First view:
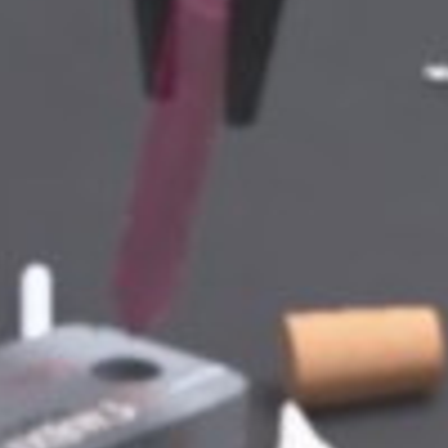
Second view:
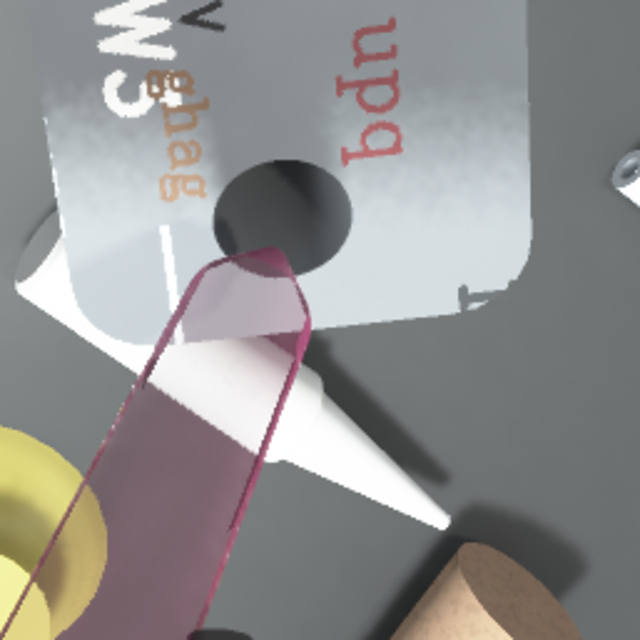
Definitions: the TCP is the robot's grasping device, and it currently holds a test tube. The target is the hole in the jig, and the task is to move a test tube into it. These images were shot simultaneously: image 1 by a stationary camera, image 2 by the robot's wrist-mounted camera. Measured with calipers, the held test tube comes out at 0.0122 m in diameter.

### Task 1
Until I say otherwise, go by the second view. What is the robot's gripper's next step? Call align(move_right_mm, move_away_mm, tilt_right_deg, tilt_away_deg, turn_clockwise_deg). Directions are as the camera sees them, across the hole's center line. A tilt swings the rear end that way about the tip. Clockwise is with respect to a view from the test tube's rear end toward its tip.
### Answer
align(2.0, 1.3, 18, 11, 0)

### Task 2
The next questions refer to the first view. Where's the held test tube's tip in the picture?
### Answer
[132, 334]

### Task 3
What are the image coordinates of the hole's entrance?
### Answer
[126, 369]

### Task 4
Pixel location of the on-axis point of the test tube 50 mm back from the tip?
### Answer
[180, 130]

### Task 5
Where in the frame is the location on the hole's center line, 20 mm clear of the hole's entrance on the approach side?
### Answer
[130, 274]

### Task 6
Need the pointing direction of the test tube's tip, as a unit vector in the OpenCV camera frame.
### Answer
[-0.25, 0.80, 0.55]

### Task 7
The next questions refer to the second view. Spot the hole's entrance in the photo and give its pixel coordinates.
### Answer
[282, 219]

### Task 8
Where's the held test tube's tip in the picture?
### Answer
[272, 260]

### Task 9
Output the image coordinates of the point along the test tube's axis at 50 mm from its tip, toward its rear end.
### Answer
[121, 592]

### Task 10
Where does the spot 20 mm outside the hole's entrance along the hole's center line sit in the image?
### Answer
[311, 342]

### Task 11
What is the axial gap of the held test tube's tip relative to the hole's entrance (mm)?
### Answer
8 mm

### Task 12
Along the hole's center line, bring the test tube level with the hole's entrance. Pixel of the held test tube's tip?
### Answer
[262, 213]

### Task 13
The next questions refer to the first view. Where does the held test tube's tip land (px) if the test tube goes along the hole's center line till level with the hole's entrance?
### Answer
[130, 374]
